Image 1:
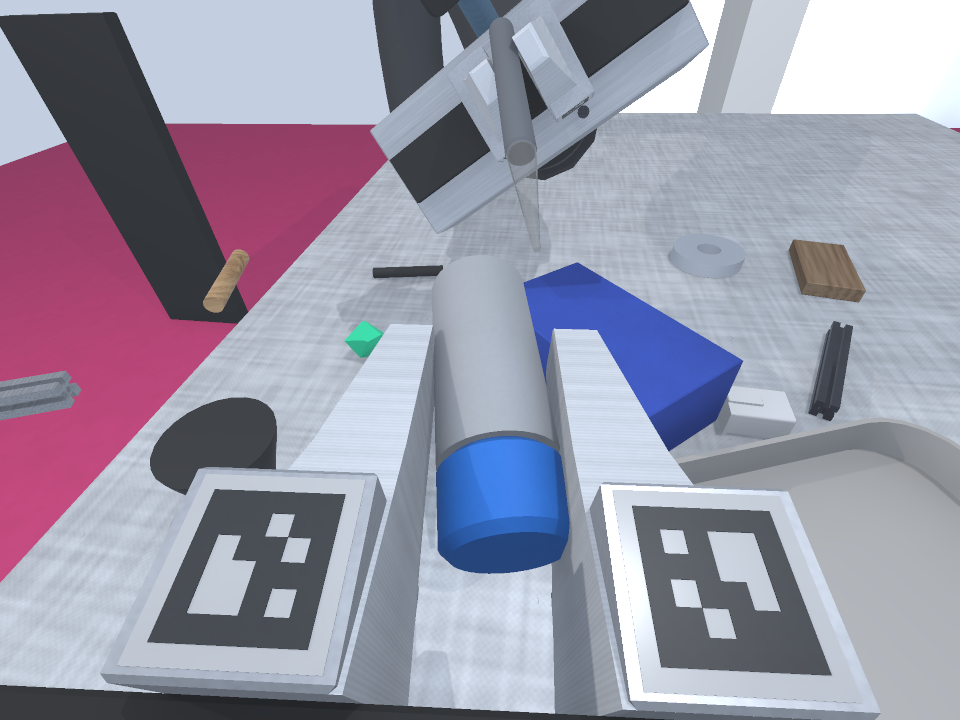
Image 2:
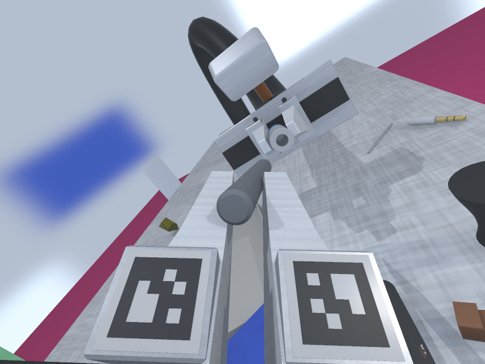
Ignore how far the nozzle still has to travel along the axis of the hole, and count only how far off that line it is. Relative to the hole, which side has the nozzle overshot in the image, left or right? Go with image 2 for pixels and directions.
Left
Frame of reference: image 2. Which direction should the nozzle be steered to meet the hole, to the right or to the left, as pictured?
It should be steered to the right.
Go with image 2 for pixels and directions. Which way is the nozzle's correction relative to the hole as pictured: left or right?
Right
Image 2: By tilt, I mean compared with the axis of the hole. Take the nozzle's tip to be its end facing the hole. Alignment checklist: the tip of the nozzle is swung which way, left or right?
right
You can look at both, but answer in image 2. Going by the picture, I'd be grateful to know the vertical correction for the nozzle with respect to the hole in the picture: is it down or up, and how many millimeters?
Up, 11.5 mm
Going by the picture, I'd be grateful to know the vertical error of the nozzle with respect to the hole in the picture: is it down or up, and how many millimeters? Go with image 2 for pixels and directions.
Down, 11.5 mm
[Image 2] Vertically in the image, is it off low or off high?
Low
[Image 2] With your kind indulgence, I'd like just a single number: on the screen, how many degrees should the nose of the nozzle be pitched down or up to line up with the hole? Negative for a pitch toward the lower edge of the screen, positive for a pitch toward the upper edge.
+6°
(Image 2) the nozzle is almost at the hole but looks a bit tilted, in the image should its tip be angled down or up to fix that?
its tip should be angled up.
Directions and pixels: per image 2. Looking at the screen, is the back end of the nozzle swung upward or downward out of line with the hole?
upward
